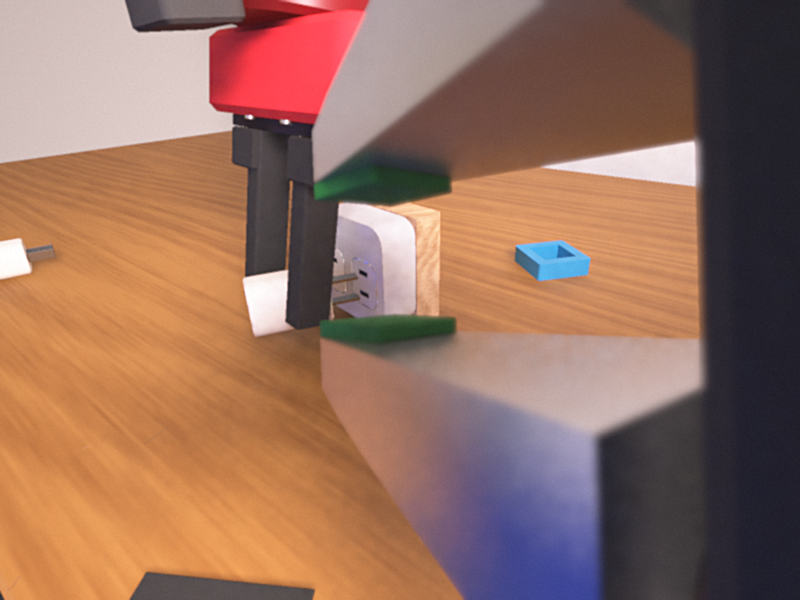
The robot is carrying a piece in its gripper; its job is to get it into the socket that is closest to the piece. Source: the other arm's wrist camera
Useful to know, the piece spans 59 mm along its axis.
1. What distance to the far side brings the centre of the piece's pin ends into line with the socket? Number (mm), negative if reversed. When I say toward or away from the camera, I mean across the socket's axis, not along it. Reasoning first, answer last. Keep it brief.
Tip at [358, 286], socket at [363, 283]
Gap along the axis ≈ 2.2 mm
Pushed straight in, it lands at [361, 285]
Its miss has a component of 2.9 px to the far side
Scale that way ≈ 0.96 px/mm
Offset = 2.9 / 0.96 = 3.0 mm
Final answer: -3.0
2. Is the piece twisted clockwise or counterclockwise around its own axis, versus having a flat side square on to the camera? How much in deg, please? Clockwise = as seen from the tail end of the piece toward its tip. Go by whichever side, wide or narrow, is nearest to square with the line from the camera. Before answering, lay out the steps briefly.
Across its tip, its midline runs from [357, 274] to [359, 297]
Square to the camera, that would run from [355, 273] to [360, 298]
So it's rolled about 26° clockwise
Final answer: Clockwise, 26 deg
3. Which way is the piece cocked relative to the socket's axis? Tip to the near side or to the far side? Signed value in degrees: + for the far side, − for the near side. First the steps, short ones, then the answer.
If it were straight, the piece would be seen about 58° from end-on
It's seen about 78° from end-on
Its tail end leans 78 - 58 = 20° to the far side, so its tip points to the near side
Final answer: -20
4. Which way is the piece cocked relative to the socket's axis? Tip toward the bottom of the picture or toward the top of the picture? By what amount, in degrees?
Down, 9 deg
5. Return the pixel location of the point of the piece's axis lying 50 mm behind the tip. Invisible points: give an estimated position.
[266, 304]
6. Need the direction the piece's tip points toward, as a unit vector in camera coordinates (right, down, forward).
[0.94, -0.19, 0.30]
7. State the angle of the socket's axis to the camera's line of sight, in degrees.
58 deg
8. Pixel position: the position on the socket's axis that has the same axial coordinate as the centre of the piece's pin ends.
[360, 285]
